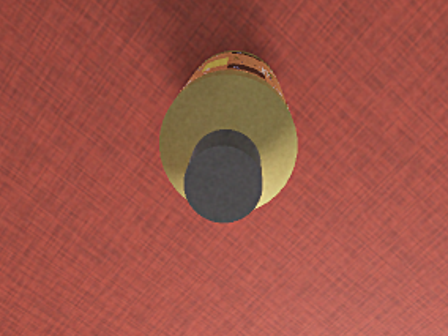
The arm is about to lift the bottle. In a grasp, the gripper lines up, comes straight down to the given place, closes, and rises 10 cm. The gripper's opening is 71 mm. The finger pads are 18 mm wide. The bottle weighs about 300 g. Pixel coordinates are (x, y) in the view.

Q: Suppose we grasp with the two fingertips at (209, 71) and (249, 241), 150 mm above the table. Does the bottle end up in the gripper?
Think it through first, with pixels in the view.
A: Way in: clear.
The fingers overlap it by 33 mm from their tips.
Width at the pads: 31 mm
Once gripped, the pads press on it about 35° from head-on.
Weight: about 300 g
Center of mass: (231, 124), 2 mm horizontally from the middle of where it's gripped
The pads can hold that.
Answer: Yes
